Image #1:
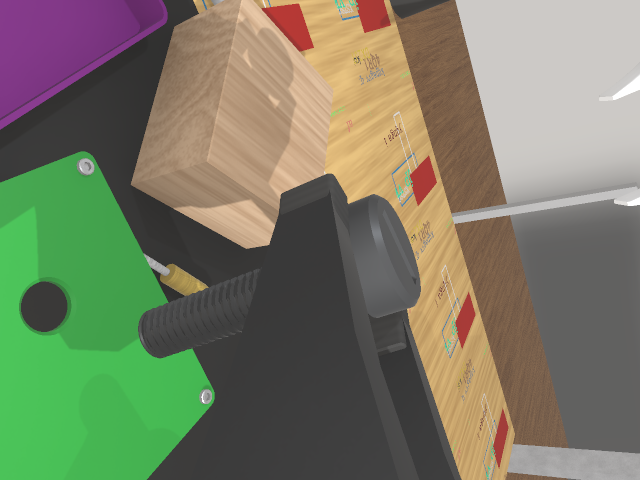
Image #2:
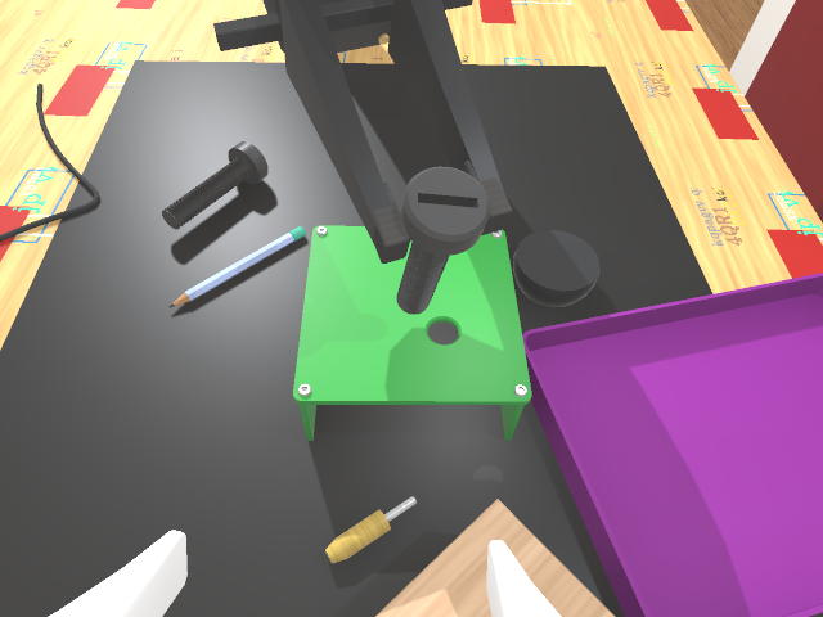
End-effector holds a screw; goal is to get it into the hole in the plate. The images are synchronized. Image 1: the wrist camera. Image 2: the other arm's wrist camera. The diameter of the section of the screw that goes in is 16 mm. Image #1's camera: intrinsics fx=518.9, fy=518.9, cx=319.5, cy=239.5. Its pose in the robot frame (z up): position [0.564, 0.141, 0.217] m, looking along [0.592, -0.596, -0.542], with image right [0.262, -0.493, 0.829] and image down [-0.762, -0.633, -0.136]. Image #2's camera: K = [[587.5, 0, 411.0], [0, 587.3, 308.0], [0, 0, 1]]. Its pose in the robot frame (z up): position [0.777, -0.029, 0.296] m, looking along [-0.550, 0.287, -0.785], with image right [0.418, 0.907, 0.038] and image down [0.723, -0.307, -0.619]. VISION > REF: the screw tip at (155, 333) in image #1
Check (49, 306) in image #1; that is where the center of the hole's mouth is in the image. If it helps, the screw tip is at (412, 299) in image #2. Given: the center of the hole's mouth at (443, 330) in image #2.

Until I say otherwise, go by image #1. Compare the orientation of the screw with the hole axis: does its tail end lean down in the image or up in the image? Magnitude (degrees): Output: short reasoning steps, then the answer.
Leading end at (155, 333)
50 mm back along its center line: (293, 285)
If it were straight, that would be at (283, 326)
The difference has a component of 40.0 px up in the image
At about 3.77 px/mm, that's 40.0 / 3.77 = 10.6 mm
Its tail end leans asin(10.6 / 50) = 12° that way, so its leading end points down in the image
Answer: Up, 12 deg
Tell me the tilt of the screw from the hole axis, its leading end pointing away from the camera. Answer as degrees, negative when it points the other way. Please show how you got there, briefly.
If it were straight, the screw would be seen about 39° from end-on
It's seen about 49° from end-on
Its tail end leans 49 - 39 = 10° away from the camera, so its leading end points toward the camera
Answer: -10
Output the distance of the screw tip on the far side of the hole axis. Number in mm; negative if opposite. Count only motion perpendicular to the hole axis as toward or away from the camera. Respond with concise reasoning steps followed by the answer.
Image #1: leading end at (155, 333), hole at (49, 306)
Image #2: leading end at (412, 299), hole at (443, 330)
Let g be the gap along the axis, d the offset away from image #1's camera, and s the offset downward in image #1
s ≈ 11.7 mm
In image #1 it looks 28.4 mm out along the axis: 0.49 g + 0.87 d - 0.05 s = 28.4
In image #2 it looks 12.2 mm out along the axis: 0.59 g - 0.75 d + 0.28 s = 12.2
Solving: g = 33.5 mm, d = 14.5 mm
Answer: 14.5
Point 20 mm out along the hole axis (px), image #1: (85, 301)
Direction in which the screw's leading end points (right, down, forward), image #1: [-0.87, 0.33, 0.36]
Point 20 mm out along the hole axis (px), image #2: (446, 306)
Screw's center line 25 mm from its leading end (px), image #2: (421, 275)
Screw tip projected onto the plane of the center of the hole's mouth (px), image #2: (410, 341)
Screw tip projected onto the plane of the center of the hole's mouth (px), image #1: (91, 337)
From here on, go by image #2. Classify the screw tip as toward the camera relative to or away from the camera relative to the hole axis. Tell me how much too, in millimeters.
Toward, 9.0 mm
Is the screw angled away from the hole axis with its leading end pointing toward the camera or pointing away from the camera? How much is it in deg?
Away, 14 deg
